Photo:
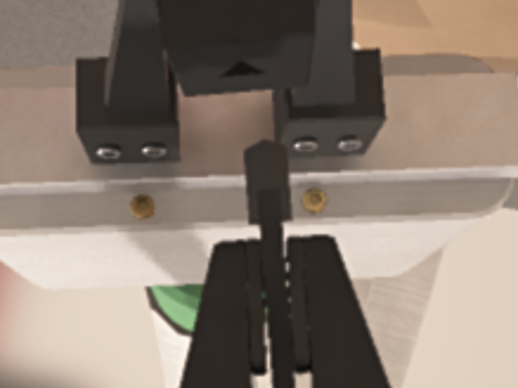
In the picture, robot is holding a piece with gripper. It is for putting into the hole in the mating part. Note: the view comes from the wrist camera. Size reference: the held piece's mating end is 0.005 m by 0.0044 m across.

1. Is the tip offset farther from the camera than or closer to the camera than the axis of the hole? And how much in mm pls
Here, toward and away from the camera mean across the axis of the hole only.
Closer, 4.0 mm

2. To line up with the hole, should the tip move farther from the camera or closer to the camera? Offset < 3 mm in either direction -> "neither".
Farther

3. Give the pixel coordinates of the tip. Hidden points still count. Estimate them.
(264, 144)

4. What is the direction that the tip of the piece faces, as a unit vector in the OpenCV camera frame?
[-0.07, -1.00, 0.03]

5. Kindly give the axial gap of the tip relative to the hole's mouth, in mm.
10.0 mm

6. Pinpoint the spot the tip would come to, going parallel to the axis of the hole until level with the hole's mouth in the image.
(259, 57)

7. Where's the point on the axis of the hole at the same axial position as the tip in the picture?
(246, 153)

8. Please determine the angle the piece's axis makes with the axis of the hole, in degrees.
1°
